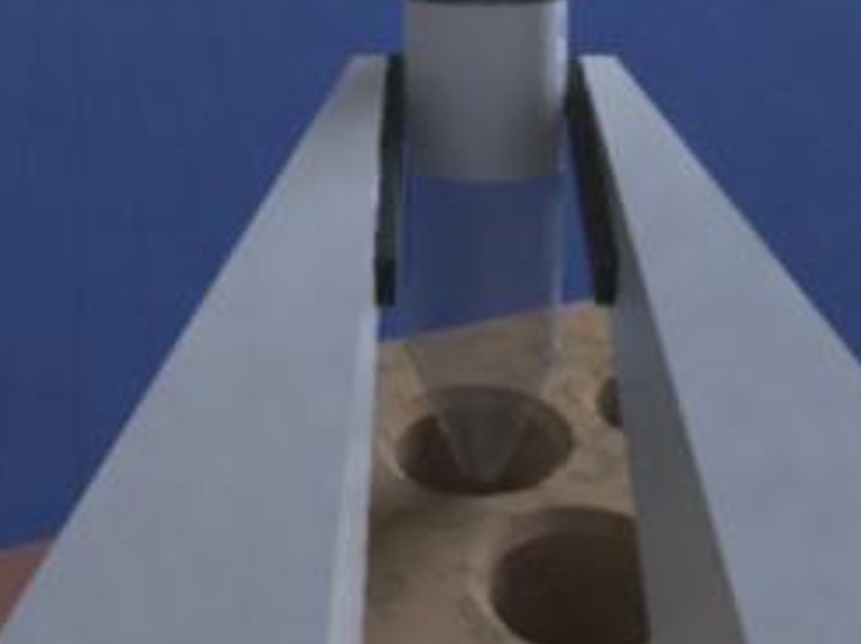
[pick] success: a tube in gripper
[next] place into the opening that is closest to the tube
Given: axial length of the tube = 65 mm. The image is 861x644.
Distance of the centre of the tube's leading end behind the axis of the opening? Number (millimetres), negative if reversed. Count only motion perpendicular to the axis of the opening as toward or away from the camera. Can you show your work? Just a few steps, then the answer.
Tip at [481, 472], opening at [476, 437]
Gap along the axis ≈ 0.9 mm
Pushed straight in, it lands at [481, 480]
Its miss has a component of 42.8 px toward the viewer
Scale that way ≈ 5.64 px/mm
Offset = 42.8 / 5.64 = 7.6 mm
=> -7.6
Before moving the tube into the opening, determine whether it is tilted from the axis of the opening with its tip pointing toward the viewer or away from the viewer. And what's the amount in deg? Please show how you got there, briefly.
If it were straight, the tube would be seen about 55° from end-on
It's seen about 64° from end-on
Its tail end leans 64 - 55 = 9° away from the viewer, so its tip points toward the viewer
=> toward, 9 deg
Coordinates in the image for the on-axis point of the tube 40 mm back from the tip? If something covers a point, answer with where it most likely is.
[484, 80]
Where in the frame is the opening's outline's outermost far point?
[476, 393]
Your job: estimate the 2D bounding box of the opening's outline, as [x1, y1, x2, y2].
[394, 393, 557, 486]
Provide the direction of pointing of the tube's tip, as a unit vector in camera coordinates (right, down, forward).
[0.00, 0.98, 0.19]
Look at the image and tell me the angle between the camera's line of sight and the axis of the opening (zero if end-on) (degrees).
57 deg
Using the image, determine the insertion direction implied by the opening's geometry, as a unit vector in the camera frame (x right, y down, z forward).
[0.00, 0.94, 0.33]
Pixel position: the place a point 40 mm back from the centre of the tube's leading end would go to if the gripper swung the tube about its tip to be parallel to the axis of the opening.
[486, 96]
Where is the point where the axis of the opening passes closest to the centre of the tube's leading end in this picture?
[476, 430]
